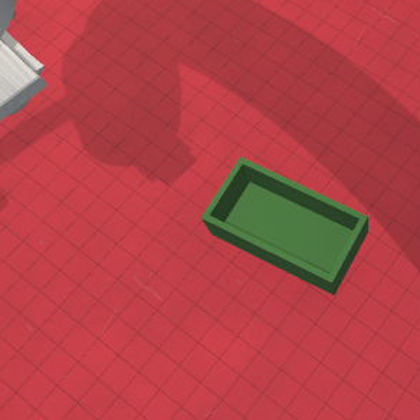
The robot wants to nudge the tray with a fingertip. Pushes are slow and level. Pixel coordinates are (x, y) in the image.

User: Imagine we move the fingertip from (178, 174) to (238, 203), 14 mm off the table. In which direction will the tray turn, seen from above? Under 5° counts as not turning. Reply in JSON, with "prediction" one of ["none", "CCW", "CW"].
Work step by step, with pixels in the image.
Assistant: In the image, it goes mostly right.
The center of mass is at (287, 227).
The push's line passes through the center of mass.
Pushing right, through the center of mass, slides it with almost no turn.
Answer: {"prediction": "none"}
